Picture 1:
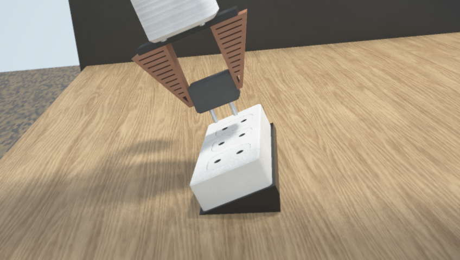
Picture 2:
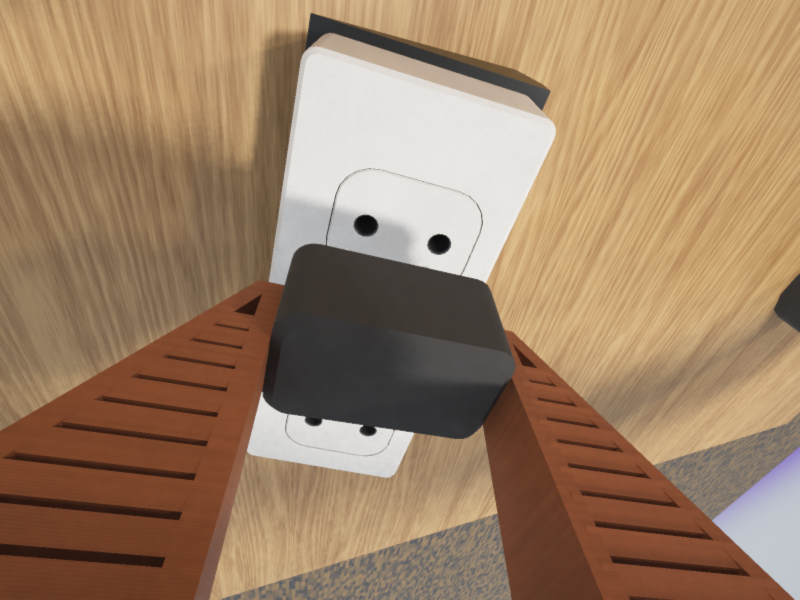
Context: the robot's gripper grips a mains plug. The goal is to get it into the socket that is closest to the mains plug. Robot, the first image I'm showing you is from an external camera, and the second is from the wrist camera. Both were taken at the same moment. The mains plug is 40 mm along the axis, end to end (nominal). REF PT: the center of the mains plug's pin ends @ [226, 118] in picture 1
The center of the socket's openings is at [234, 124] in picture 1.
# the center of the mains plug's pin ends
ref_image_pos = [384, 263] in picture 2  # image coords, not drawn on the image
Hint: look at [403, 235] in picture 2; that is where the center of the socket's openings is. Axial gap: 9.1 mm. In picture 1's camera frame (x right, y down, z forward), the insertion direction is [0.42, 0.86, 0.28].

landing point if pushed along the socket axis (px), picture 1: [230, 127]
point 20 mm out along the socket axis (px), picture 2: [403, 279]
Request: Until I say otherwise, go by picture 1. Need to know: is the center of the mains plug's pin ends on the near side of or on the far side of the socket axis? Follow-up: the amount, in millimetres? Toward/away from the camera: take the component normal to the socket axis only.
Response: 3 mm to the near side
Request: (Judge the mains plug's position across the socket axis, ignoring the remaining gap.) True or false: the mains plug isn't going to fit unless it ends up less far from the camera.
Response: False
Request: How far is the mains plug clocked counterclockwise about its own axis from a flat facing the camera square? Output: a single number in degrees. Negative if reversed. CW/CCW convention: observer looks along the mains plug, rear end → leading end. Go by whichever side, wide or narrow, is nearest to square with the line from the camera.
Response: -10.9
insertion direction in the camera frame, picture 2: [0.00, -0.59, 0.81]
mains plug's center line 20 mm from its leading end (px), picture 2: [386, 317]
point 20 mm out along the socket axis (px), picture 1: [224, 105]
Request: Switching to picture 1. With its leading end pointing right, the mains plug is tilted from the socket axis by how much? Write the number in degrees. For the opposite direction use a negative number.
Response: -2.5
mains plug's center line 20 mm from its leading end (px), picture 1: [217, 98]
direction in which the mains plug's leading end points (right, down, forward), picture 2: [-0.04, -0.60, 0.80]
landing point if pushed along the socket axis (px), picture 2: [385, 245]
